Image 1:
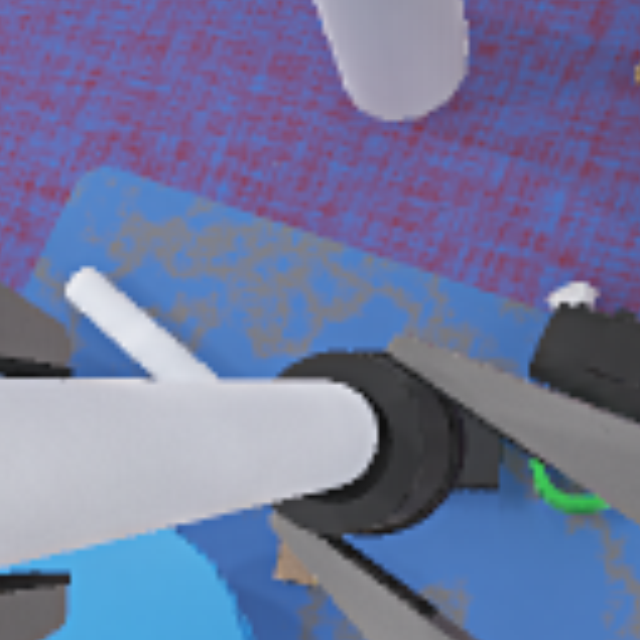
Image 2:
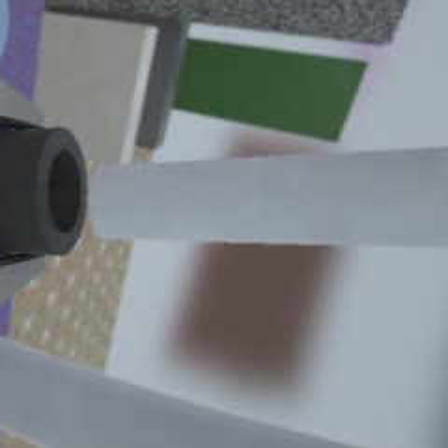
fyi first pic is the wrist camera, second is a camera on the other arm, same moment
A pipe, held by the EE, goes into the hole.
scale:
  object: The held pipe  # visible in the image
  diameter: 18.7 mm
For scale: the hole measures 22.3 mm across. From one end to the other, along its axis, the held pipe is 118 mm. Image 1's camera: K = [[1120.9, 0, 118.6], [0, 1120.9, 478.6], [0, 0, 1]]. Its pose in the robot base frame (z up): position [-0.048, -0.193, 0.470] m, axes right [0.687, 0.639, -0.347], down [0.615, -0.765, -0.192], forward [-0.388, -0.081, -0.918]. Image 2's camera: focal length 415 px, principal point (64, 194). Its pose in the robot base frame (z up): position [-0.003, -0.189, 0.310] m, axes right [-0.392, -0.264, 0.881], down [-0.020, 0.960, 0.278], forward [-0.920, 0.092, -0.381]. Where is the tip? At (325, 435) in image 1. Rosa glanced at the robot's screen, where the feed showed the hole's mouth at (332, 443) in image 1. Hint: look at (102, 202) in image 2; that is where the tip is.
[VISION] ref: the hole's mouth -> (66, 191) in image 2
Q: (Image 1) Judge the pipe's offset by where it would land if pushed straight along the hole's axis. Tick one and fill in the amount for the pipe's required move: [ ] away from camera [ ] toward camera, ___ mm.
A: Away from camera, 2.5 mm

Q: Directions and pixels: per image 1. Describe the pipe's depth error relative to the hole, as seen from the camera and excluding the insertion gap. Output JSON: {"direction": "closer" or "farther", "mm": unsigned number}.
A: {"direction": "closer", "mm": 2.5}
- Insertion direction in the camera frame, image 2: [-0.92, 0.00, 0.39]
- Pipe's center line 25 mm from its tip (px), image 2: (205, 200)
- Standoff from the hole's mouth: 10.6 mm

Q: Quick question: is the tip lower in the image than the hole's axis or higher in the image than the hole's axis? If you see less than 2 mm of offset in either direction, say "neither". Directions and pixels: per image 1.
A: neither

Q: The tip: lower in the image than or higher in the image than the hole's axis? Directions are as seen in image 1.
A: Higher
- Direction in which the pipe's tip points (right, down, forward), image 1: [0.49, -0.07, 0.87]
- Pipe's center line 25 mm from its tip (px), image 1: (271, 440)

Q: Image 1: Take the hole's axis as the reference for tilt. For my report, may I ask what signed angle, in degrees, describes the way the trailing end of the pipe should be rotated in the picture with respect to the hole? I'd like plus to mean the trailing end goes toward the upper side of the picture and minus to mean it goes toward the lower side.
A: +2°

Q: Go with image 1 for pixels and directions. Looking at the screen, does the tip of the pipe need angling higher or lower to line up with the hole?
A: Lower
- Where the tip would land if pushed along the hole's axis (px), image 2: (64, 201)
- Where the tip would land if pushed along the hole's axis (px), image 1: (345, 435)
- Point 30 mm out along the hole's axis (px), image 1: (267, 443)
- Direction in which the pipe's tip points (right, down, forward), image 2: [-0.90, 0.02, 0.43]
